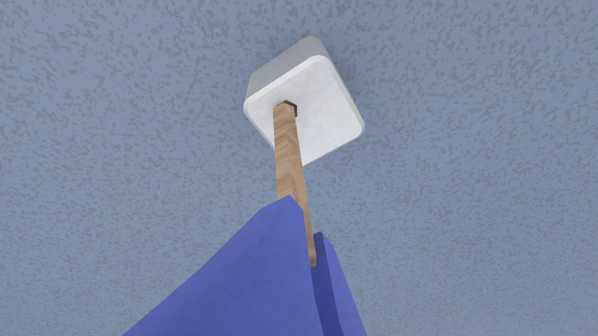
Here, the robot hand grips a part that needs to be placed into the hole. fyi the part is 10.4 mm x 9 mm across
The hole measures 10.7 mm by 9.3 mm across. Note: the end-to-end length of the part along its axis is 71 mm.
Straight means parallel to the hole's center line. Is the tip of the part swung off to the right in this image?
No.

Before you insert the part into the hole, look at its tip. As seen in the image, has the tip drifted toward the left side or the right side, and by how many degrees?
The left side, 3 degrees

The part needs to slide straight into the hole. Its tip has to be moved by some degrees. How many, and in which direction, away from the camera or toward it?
7 degrees, away from the camera.

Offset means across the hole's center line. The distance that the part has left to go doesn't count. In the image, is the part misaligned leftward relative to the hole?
Yes

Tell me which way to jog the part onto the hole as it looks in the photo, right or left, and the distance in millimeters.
Right, 1.4 millimeters
